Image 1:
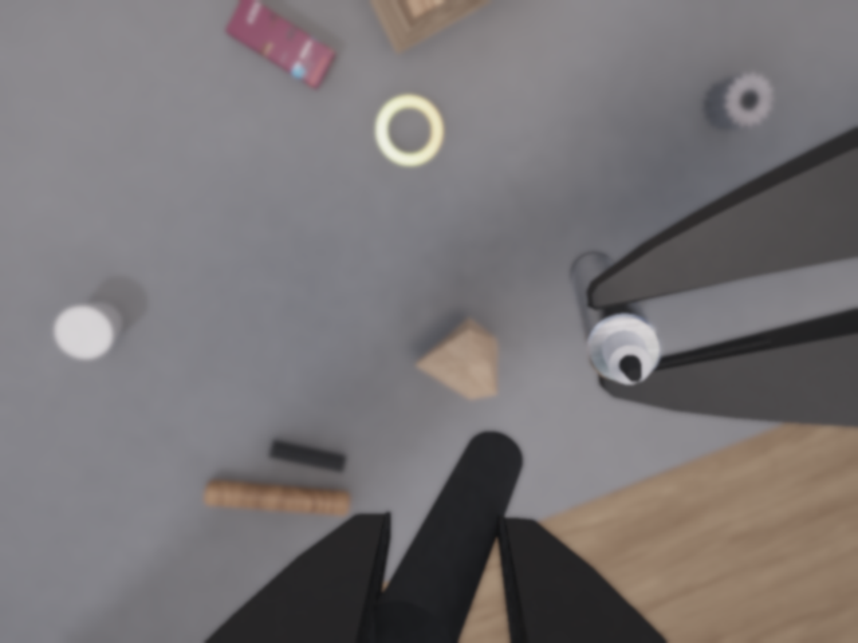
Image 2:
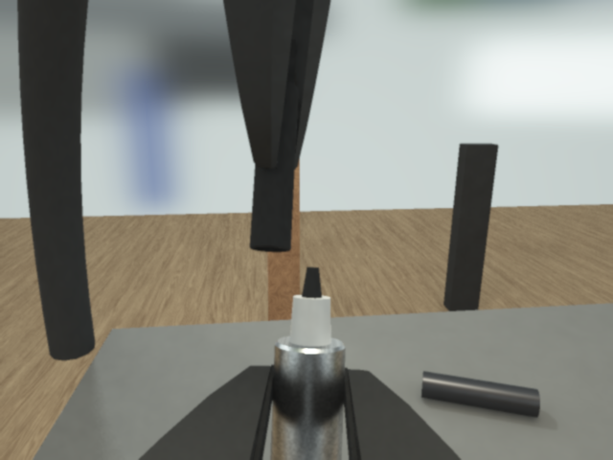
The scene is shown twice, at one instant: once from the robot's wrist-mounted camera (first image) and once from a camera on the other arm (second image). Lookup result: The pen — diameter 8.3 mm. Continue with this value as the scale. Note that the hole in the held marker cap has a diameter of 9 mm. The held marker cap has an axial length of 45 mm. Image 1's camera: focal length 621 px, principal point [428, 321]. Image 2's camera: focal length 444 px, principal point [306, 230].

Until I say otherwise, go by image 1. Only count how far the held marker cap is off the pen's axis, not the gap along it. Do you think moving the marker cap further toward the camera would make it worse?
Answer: No

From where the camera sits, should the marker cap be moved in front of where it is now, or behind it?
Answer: in front

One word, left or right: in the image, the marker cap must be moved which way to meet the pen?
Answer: right

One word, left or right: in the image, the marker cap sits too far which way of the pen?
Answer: left

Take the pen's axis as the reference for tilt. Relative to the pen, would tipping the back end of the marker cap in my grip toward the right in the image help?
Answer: Yes

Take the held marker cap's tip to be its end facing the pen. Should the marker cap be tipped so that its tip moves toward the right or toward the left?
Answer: Its tip should move toward the left.
